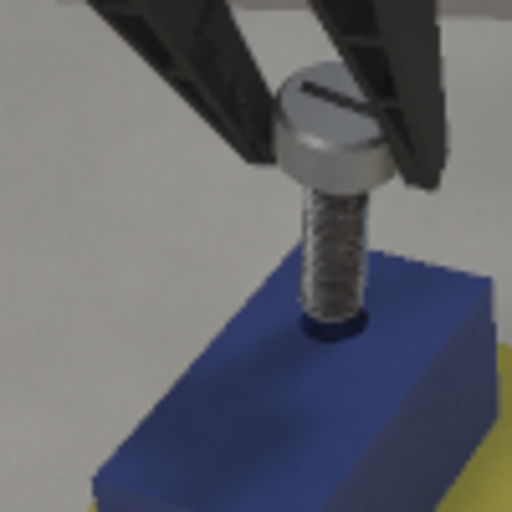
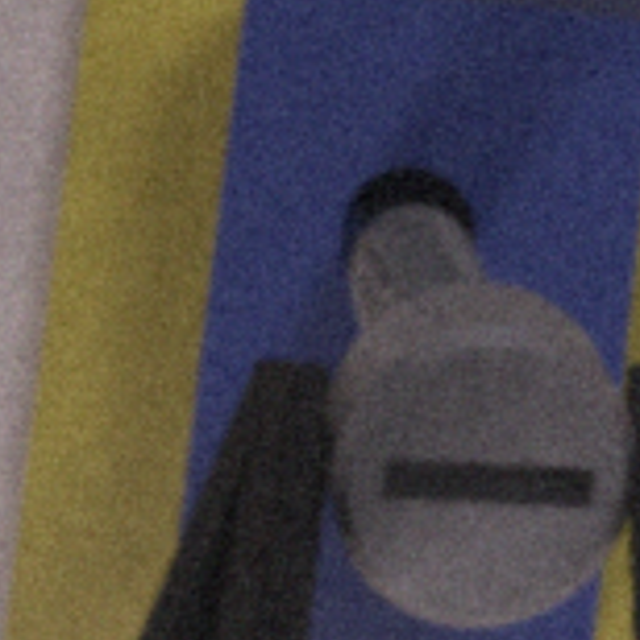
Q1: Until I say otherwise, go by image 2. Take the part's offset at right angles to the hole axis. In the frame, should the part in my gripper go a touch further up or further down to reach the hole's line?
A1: up

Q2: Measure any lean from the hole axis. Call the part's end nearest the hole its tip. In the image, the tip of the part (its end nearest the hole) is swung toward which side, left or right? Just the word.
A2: left

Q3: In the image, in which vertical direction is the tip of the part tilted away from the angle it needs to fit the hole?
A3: Up

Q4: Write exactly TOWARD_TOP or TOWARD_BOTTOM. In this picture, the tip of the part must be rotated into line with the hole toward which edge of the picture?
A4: TOWARD_BOTTOM

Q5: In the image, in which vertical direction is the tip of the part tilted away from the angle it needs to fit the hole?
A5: Up
